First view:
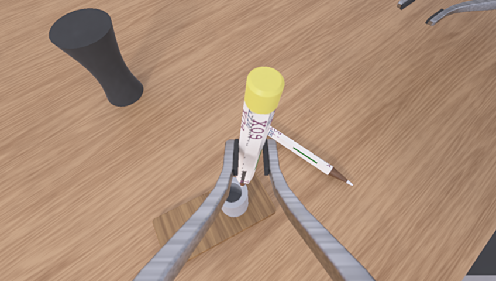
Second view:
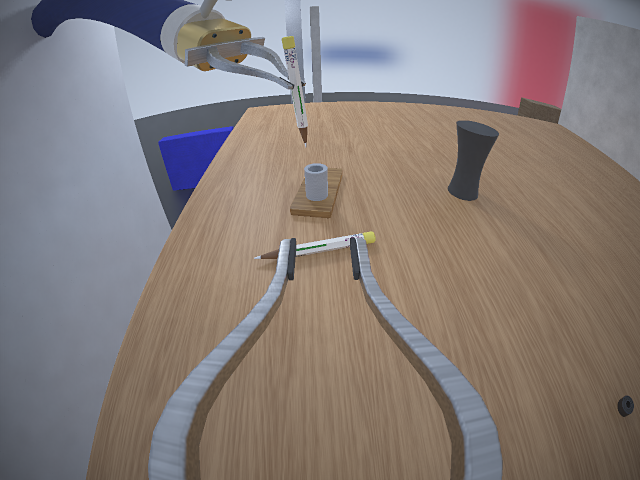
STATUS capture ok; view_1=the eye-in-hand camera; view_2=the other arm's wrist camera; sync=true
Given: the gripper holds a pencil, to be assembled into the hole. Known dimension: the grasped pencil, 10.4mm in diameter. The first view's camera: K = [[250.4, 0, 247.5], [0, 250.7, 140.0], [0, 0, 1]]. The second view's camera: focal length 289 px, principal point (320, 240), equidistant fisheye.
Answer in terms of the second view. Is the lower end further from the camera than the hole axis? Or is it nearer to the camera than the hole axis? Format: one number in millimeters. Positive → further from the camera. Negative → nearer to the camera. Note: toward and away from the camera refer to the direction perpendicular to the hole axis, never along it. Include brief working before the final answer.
The second view: lower end at (306, 147), hole at (315, 168)
The first view: lower end at (241, 186), hole at (231, 192)
Let g be the gap along the axis, d the offset away from the second view's camera, and s the offset to the right in the second view
s ≈ -8.3 mm
In the second view it looks 20.9 mm out along the axis: 0.9 g + 0.44 d + 0.01 s = 20.9
In the first view it looks 7.2 mm across the axis (right is positive): -0.9 d - 0.44 s = 7.2
Solving: g = 25.2 mm, d = -3.9 mm
So: -3.9
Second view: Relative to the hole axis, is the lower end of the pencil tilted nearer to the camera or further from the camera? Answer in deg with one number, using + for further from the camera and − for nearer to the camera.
3
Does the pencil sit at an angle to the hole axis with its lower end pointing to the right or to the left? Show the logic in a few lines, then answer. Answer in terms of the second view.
Lower end at (306, 147)
50 mm back along its center line: (298, 98)
If it were straight, that would be at (303, 97)
The difference has a component of 5.4 px to the left
At about 1.12 px/mm, that's 5.4 / 1.12 = 4.8 mm
Its top leans asin(4.8 / 50) = 6° that way, so its lower end points to the right
So: Right
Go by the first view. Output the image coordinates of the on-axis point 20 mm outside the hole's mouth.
(229, 183)
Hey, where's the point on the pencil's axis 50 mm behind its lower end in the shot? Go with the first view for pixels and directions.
(248, 158)
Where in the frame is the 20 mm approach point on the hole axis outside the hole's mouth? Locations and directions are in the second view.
(315, 150)
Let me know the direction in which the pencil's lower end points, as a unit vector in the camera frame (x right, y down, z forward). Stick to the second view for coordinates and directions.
[0.13, 0.72, 0.68]
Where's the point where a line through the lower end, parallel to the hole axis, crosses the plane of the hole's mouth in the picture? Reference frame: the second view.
(307, 170)
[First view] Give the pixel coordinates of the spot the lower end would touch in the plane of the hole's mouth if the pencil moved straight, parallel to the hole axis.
(243, 196)
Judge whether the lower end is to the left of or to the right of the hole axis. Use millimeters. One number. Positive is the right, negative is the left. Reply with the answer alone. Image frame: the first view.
7.5
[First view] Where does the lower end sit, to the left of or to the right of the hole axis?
Right
